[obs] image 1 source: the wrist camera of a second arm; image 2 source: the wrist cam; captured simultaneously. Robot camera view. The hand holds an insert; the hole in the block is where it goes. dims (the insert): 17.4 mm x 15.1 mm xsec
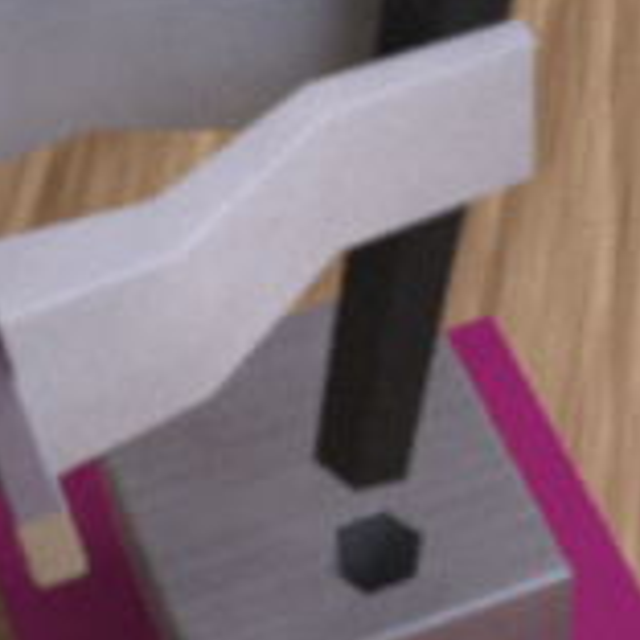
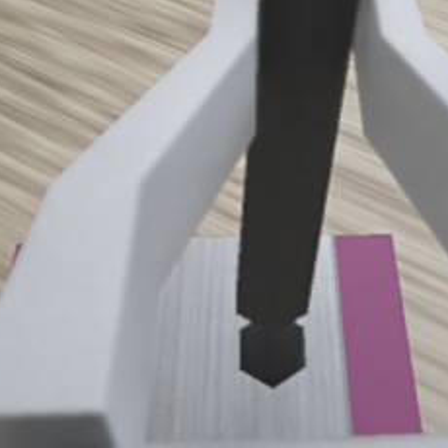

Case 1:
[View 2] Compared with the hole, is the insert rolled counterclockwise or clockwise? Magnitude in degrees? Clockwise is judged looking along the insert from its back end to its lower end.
Clockwise, 1°

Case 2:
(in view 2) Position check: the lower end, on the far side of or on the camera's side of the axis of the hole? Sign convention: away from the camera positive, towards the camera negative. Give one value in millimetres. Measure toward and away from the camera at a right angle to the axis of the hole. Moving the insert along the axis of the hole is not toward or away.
+0.1

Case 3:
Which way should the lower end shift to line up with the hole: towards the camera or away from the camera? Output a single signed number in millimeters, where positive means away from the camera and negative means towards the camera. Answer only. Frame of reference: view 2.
-0.1

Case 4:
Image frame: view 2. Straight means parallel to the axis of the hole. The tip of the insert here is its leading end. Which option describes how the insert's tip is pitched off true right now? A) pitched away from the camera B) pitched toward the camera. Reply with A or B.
B
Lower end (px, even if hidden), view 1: (362, 454)
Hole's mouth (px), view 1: (374, 551)
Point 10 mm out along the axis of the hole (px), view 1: (370, 516)
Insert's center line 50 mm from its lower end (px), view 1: (406, 223)
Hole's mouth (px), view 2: (272, 347)
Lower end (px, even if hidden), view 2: (271, 298)
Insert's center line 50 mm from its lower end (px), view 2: (292, 121)
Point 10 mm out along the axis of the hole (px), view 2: (273, 329)
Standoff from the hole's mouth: 25.5 mm
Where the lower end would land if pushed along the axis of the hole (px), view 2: (268, 347)
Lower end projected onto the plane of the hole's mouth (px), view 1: (373, 547)

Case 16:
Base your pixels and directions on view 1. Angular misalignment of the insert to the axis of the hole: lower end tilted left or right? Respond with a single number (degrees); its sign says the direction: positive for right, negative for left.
-11

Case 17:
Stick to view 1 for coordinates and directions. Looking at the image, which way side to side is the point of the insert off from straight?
Left
